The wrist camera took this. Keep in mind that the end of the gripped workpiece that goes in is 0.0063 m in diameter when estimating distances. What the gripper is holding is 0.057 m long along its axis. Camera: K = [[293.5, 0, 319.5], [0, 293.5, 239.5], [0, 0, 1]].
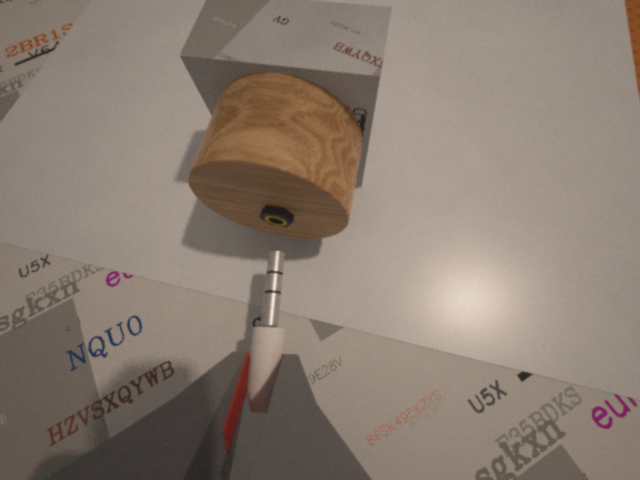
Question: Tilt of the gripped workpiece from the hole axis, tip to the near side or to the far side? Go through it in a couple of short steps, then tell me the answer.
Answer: If it were straight, the gripped workpiece would be seen about 75° from end-on
It's seen about 73° from end-on
Its rear end leans 75 - 73 = 2° to the near side, so its tip points to the far side
Answer: Far side

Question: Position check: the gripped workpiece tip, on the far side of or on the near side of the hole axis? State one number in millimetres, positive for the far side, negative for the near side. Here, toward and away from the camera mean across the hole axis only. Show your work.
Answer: Tip at (276, 250), hole at (275, 221)
Gap along the axis ≈ 10.5 mm
Pushed straight in, it lands at (282, 227)
Its miss has a component of 4.3 px to the far side
Scale that way ≈ 0.85 px/mm
Offset = 4.3 / 0.85 = 5.1 mm
Answer: 5.1

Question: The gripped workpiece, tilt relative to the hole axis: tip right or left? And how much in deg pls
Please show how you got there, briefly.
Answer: Tip at (276, 250)
50 mm back along its center line: (263, 388)
If it were straight, that would be at (242, 385)
The difference has a component of 21.0 px right
At about 2.89 px/mm, that's 21.0 / 2.89 = 7.3 mm
Its rear end leans asin(7.3 / 50) = 8° that way, so its tip points left
Answer: 8° left
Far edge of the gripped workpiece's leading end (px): (276, 252)
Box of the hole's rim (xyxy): [267, 217, 283, 224]
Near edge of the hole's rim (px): (276, 218)
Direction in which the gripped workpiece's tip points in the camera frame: [0.04, -0.94, 0.34]
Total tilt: 9°
